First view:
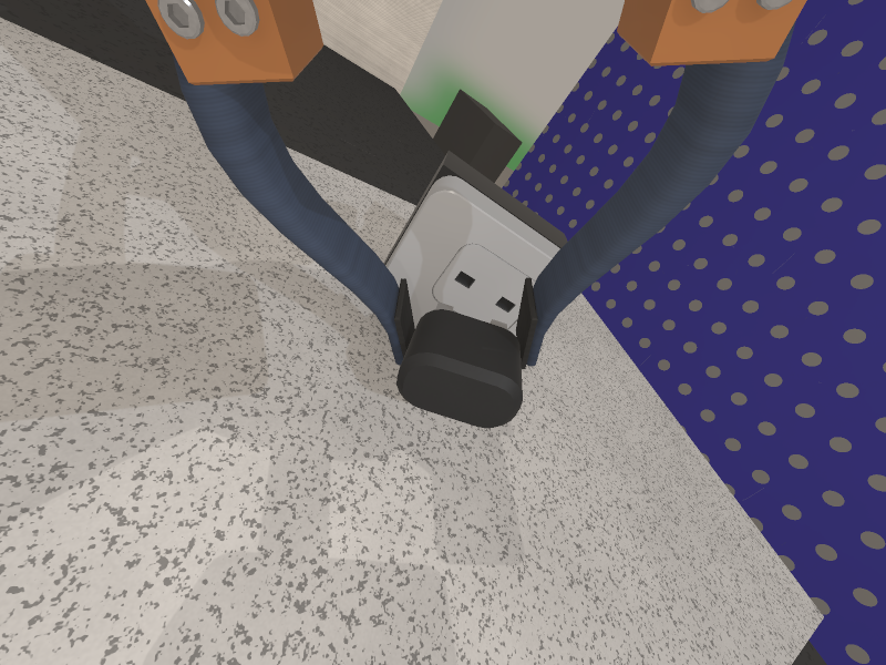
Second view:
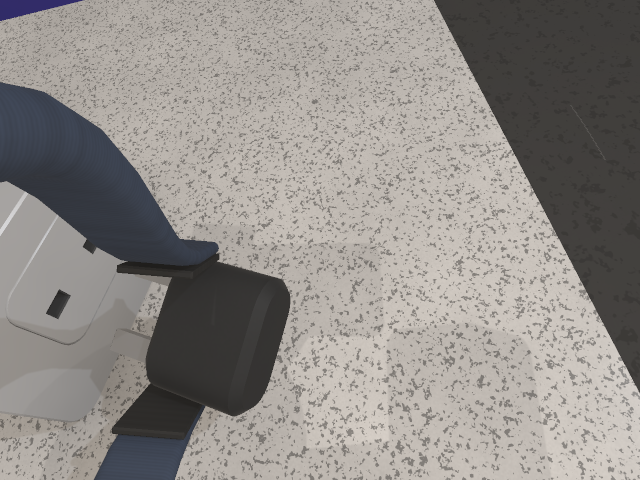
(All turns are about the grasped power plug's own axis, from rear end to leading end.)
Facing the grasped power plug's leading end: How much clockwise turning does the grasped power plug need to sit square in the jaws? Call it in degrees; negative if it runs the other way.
17
